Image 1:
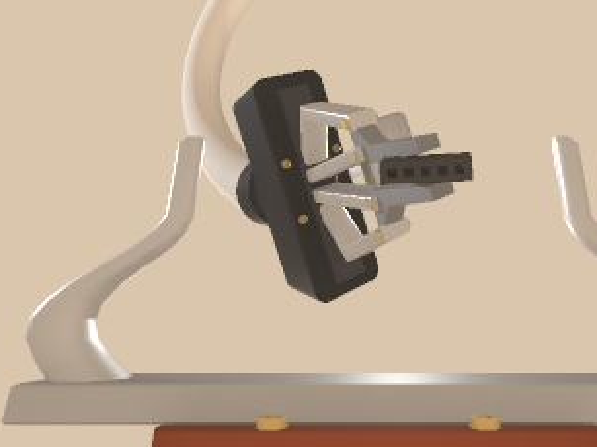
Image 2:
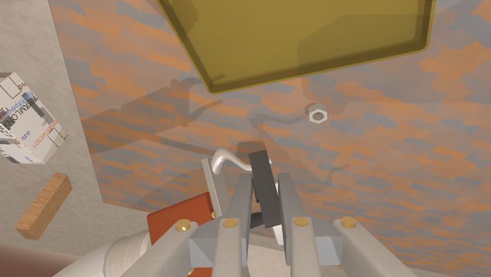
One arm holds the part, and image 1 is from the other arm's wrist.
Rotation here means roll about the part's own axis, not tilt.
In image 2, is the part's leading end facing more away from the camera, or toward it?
away
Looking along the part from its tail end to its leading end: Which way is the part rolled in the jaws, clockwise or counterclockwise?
counterclockwise
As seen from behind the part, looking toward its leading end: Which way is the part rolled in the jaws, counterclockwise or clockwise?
counterclockwise
